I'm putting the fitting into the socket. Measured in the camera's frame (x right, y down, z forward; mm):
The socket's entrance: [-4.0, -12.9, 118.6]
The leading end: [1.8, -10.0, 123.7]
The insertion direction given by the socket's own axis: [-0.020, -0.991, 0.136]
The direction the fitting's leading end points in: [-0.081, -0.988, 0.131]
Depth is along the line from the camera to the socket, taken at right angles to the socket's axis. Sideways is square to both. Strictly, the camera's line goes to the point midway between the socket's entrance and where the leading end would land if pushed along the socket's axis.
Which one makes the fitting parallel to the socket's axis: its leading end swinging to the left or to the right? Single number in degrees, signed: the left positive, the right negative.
-4
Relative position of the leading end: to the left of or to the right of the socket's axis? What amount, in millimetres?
Right, 5.8 mm
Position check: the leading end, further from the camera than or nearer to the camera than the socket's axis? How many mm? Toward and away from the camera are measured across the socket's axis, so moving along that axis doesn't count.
Further, 5.4 mm
